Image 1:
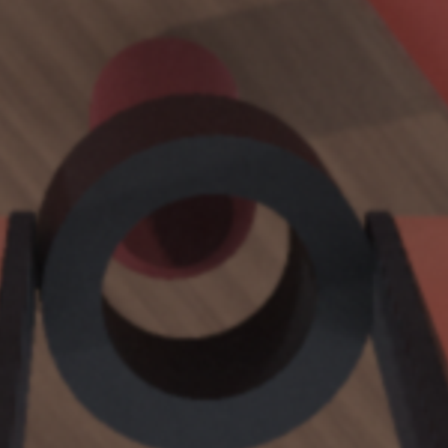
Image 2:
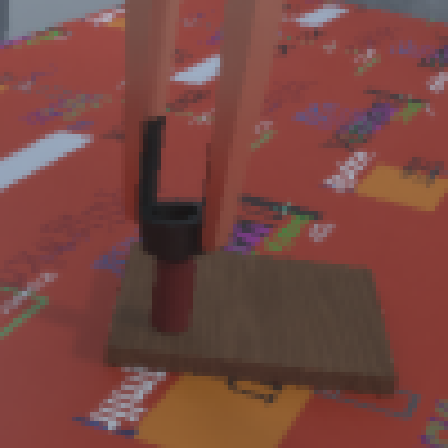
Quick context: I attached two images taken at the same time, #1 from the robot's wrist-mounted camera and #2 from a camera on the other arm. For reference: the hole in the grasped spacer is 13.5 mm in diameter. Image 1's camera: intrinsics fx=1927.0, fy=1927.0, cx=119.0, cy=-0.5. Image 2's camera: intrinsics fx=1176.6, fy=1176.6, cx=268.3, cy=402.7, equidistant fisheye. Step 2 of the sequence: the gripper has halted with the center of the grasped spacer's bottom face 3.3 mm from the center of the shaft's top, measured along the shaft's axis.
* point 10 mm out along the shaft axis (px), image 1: (177, 275)

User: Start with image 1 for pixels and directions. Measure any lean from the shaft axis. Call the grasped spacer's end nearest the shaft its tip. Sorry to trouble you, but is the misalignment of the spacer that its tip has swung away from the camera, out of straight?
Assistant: Yes

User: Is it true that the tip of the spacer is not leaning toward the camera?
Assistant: Yes
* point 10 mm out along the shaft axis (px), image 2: (180, 225)
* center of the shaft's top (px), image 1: (172, 212)
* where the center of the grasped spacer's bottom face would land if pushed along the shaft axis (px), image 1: (187, 223)
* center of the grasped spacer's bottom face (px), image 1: (189, 243)
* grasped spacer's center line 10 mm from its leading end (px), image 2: (176, 213)

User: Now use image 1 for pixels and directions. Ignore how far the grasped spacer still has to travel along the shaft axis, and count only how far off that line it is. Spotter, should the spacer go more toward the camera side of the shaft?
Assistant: Yes

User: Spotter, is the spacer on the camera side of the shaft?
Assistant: No
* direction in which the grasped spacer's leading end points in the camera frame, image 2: [-0.01, 0.86, 0.51]
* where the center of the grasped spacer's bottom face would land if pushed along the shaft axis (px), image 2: (175, 256)
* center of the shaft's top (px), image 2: (176, 258)

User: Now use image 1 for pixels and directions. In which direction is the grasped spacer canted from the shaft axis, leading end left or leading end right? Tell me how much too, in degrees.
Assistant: left, 5°

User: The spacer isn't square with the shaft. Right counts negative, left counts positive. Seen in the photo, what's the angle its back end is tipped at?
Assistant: -5°
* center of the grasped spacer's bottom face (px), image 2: (176, 245)
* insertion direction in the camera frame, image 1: [0.00, -0.29, 0.96]
